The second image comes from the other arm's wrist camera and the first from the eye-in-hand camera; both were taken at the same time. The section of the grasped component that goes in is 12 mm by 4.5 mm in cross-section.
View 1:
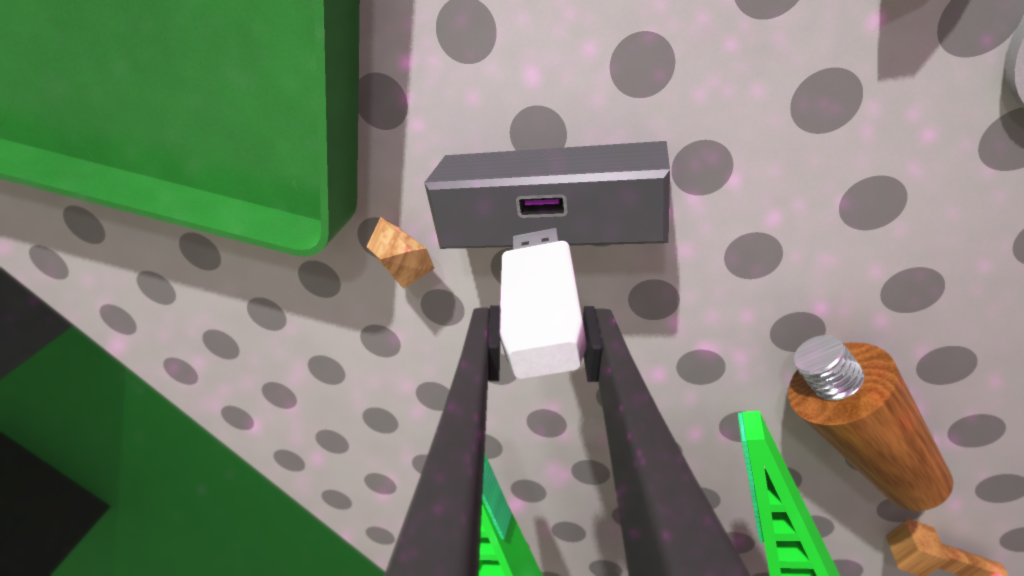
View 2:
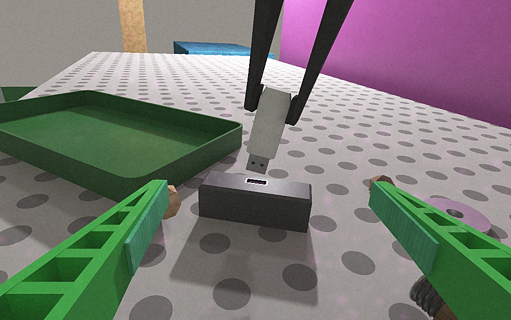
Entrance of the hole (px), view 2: (256, 181)
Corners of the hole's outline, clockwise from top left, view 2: (247, 178), (266, 181), (265, 184), (246, 182)
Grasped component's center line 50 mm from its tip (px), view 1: (544, 359)
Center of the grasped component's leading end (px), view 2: (255, 170)
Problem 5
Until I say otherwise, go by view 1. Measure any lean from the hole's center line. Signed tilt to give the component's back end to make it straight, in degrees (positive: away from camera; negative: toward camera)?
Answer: +4.1°
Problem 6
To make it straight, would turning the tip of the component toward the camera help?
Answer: Yes
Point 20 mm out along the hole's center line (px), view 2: (258, 152)
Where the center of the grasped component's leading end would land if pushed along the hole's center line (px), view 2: (254, 185)
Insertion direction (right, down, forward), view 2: [-0.06, 0.90, 0.43]
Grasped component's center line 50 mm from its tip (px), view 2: (278, 89)
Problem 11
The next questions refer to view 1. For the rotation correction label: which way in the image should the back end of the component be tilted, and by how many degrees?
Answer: Left, 9.9°
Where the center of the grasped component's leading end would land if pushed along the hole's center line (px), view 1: (541, 221)
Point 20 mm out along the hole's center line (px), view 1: (530, 241)
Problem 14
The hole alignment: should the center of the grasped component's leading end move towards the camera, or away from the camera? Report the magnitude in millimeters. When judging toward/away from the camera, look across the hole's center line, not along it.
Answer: Towards, 4.6 mm
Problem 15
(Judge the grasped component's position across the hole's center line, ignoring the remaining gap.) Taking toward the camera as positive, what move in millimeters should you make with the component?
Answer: 4.6 mm
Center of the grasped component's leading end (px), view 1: (536, 238)
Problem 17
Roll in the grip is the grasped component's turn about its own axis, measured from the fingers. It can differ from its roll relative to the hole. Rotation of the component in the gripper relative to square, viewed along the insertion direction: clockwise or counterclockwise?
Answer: Counterclockwise
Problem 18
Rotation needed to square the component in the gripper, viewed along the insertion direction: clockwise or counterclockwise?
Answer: Clockwise
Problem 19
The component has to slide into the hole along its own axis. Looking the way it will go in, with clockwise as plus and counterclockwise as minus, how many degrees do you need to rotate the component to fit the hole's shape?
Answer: +4.5°
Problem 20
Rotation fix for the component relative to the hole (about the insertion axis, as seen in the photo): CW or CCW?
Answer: CW
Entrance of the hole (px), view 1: (541, 206)
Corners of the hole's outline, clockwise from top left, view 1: (518, 199), (562, 197), (564, 213), (521, 215)
